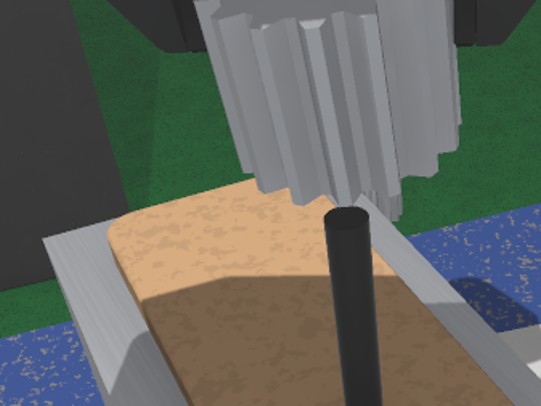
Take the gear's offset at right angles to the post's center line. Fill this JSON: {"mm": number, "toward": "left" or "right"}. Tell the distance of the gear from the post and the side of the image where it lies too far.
{"mm": 1.2, "toward": "right"}
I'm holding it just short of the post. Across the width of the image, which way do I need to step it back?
To the left.
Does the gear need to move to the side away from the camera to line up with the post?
Yes
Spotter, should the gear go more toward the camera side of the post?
No
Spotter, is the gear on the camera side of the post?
Yes
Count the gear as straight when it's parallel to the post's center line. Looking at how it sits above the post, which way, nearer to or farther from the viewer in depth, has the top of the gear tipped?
Toward the viewer
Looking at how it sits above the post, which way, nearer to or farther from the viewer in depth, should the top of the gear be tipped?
Away from the viewer
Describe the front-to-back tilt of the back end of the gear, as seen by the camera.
Leaning toward the camera
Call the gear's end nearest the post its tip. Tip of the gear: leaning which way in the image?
Right
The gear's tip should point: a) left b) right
a
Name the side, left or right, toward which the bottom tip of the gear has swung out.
right
